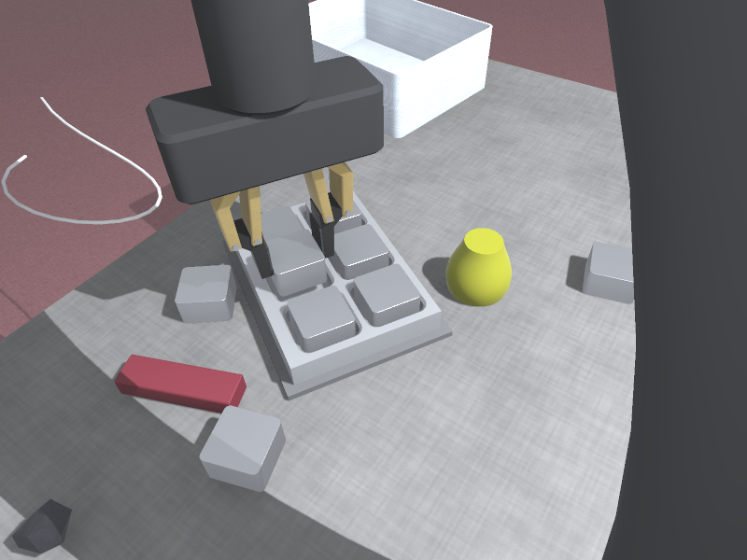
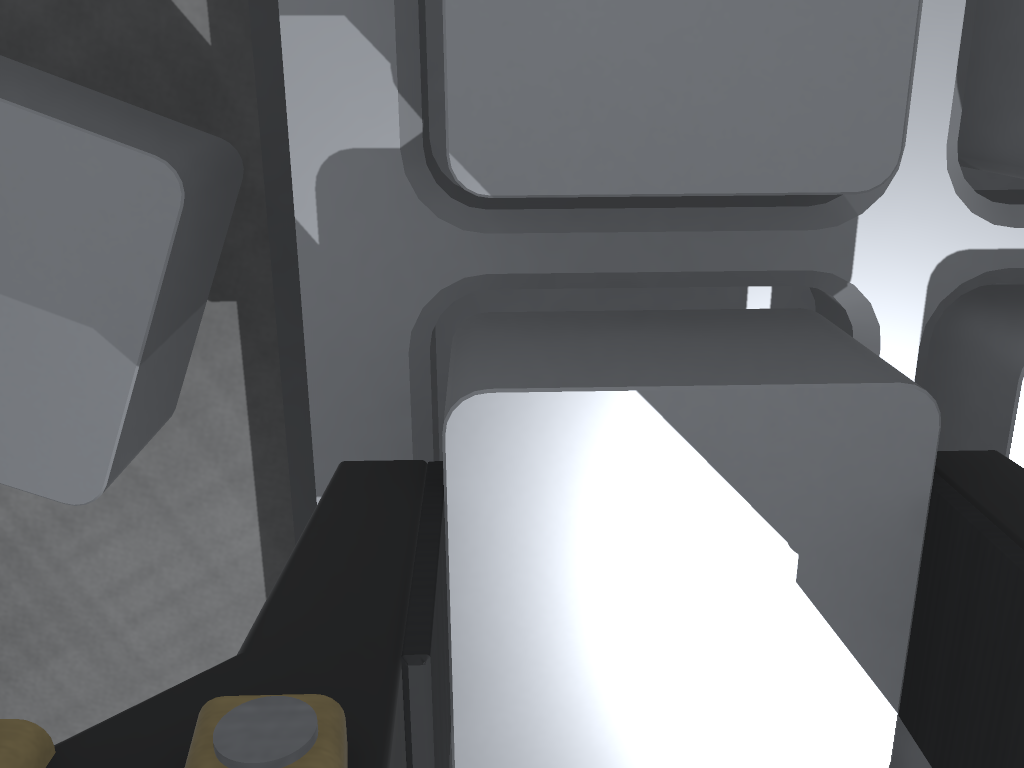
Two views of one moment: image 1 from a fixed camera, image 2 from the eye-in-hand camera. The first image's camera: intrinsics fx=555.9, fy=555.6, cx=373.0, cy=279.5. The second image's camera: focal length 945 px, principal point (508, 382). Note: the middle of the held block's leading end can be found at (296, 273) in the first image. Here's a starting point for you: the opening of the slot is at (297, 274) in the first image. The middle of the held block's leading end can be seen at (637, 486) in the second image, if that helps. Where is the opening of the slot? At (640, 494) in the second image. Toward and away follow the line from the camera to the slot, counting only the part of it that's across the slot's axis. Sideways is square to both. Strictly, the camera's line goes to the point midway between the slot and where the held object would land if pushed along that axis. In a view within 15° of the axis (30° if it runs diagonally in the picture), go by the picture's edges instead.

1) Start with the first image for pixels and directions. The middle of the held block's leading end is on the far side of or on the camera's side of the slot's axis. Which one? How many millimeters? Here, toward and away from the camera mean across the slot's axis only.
far side, 0.8 mm

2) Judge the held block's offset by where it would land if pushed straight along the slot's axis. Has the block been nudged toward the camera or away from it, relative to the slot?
Away from it

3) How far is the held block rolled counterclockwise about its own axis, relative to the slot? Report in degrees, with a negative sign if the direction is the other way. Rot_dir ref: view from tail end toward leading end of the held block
0

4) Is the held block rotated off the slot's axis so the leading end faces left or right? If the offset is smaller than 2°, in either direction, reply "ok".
ok

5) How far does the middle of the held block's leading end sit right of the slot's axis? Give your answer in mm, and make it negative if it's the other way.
-0.6

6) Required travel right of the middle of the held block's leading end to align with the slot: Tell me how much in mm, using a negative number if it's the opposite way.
0.6
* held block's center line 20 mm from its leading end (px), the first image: (293, 254)
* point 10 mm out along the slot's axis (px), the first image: (295, 264)
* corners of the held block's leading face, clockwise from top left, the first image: (265, 265), (311, 250), (328, 281), (280, 297)
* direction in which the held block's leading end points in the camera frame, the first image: [0.02, 0.69, 0.72]
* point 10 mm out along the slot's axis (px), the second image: (656, 538)
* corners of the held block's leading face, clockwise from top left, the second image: (450, 312), (835, 307), (800, 639), (459, 647)
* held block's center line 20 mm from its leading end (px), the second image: (674, 585)
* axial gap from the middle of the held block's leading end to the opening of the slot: 0.2 mm
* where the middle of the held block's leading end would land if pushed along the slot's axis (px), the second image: (636, 485)
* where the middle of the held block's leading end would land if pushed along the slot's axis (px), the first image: (296, 273)
